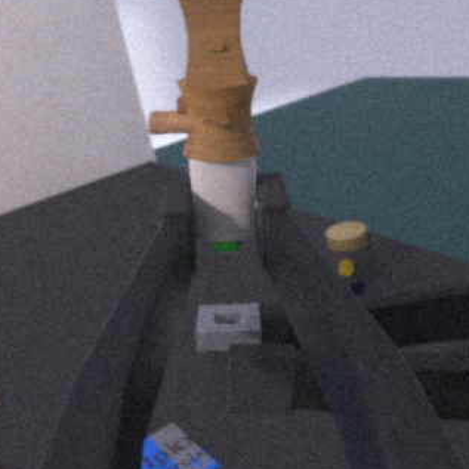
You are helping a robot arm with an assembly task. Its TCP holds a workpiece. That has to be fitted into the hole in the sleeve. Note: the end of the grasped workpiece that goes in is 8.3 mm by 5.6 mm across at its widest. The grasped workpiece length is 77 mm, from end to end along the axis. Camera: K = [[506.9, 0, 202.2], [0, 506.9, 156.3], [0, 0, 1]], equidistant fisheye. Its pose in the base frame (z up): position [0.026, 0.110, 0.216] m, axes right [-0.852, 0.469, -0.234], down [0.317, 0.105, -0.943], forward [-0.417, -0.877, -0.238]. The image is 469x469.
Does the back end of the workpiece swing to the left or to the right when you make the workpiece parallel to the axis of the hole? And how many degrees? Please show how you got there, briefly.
Leading end at [227, 247]
50 mm back along its center line: [217, 88]
If it were straight, that would be at [217, 82]
The difference has a component of 0.2 px to the right
At about 3.64 px/mm, that's 0.2 / 3.64 = 0.1 mm
Its back end leans asin(0.1 / 50) = 0° that way
So: 0°
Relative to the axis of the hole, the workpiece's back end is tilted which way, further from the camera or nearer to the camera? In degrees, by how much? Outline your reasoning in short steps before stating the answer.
If it were straight, the workpiece would be seen about 67° from end-on
It's seen about 56° from end-on
Its back end leans 67 - 56 = 11° nearer to the camera, so its leading end points further from the camera
So: 11° nearer
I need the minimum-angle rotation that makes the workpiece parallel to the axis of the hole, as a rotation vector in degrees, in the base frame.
[9, -5, 2]
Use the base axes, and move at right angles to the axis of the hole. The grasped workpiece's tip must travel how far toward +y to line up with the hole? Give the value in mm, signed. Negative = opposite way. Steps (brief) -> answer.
Move to the right ≈ -0.8 mm, along [-0.85, 0.49, -0.17]
Move further from the camera ≈ -10.6 mm, along [-0.49, -0.87, -0.03]
y: -0.8 × 0.49 + -10.6 × -0.87 = 8.8 mm
So: 8.8
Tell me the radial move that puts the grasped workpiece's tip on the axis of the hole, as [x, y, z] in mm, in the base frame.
[5.9, 8.8, 0.4]
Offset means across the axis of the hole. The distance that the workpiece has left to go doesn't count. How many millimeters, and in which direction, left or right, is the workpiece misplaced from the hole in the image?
0.8 mm, right
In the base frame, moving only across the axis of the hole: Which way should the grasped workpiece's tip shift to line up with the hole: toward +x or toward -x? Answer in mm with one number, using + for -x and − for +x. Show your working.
Move to the right ≈ -0.8 mm, along [-0.85, 0.49, -0.17]
Move further from the camera ≈ -10.6 mm, along [-0.49, -0.87, -0.03]
x: -0.8 × -0.85 + -10.6 × -0.49 = 5.9 mm
So: -5.9
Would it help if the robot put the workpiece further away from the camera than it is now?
No
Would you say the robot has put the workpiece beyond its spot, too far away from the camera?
Yes
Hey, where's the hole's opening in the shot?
[228, 317]
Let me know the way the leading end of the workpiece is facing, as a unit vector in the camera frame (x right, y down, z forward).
[0.07, 0.92, 0.40]
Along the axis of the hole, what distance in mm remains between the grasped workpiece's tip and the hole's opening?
18.9 mm
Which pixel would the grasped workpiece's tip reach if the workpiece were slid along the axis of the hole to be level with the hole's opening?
[230, 300]
